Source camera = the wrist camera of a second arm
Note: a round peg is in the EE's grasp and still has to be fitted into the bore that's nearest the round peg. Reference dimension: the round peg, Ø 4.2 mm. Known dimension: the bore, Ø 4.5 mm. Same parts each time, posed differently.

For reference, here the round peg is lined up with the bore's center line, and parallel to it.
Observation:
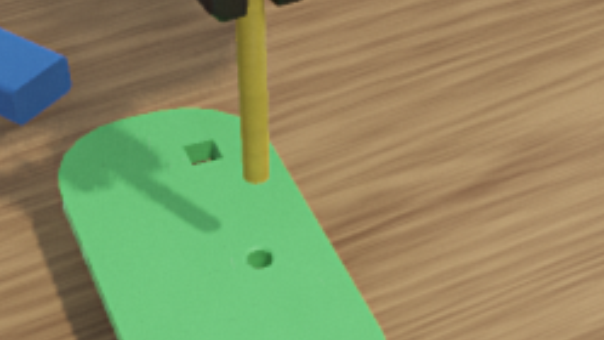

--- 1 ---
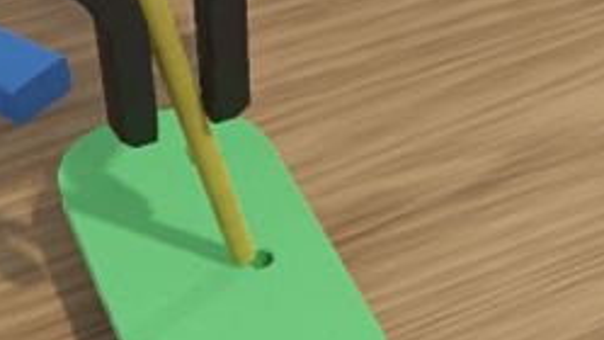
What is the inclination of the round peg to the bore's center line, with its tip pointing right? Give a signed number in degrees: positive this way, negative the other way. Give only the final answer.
12
